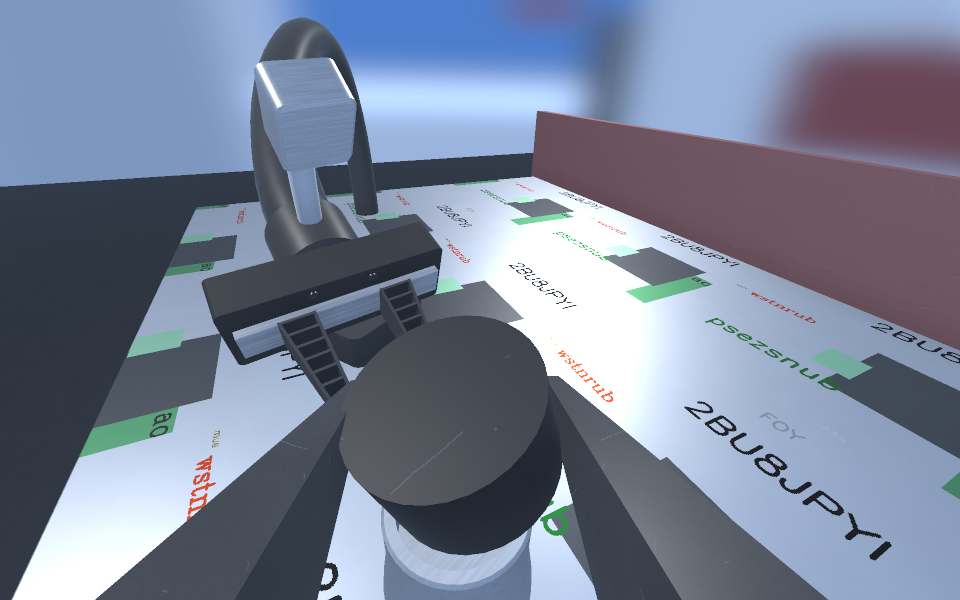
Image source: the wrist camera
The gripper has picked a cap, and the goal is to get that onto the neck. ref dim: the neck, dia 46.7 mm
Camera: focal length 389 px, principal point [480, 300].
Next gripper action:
Swing the cap's top 16 degrees right and 10 degrees farther from the camera, pivoting on its bottom. Shift the cap 4.4 mm left and 2.6 mm closer to the camera. Then push it straight on.
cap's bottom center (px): [472, 452]
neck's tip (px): [457, 502]
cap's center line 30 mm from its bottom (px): [441, 393]
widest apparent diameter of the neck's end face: 147 px
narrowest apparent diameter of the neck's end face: 140 px
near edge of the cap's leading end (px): [478, 554]
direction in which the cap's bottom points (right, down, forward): [0.24, 0.73, 0.64]
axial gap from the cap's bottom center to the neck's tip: 19.8 mm
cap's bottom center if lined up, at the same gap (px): [457, 460]
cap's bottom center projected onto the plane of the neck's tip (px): [471, 494]
